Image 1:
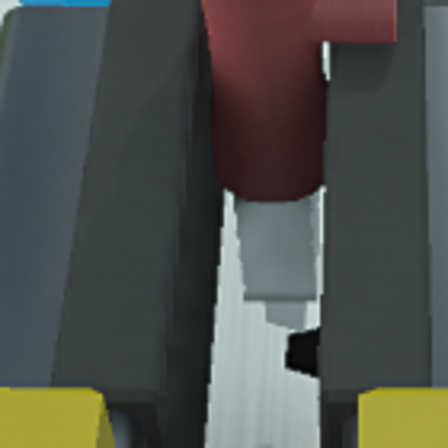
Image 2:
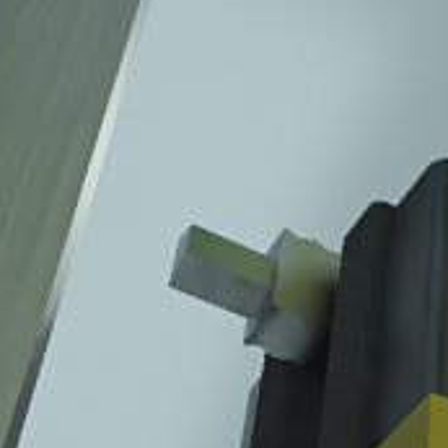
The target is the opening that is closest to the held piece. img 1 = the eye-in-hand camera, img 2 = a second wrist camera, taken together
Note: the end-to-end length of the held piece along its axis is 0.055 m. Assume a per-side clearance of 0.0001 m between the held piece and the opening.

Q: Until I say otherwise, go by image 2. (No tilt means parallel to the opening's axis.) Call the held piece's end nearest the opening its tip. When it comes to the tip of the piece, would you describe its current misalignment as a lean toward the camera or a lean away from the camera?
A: Away

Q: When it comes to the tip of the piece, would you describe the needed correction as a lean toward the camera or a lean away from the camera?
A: Toward

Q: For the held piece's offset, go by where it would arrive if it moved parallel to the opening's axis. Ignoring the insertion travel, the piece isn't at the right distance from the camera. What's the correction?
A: Move it farther from the camera.

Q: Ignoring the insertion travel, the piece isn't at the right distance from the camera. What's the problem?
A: It's too close to the camera.

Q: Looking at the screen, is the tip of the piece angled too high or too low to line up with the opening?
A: Too low

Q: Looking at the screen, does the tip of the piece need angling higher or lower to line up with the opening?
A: Higher
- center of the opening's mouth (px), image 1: x=305, y=352
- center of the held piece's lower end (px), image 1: x=287, y=306
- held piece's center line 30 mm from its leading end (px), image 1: x=267, y=58
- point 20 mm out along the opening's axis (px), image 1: x=310, y=213
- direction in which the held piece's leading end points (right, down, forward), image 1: [0.00, 0.62, 0.78]
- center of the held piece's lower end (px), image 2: x=180, y=250
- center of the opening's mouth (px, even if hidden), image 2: x=64, y=195
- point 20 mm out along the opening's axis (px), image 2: x=287, y=299
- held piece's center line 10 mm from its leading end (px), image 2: x=292, y=297
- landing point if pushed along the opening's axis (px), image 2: x=68, y=197
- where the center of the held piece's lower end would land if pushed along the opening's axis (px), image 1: x=285, y=367
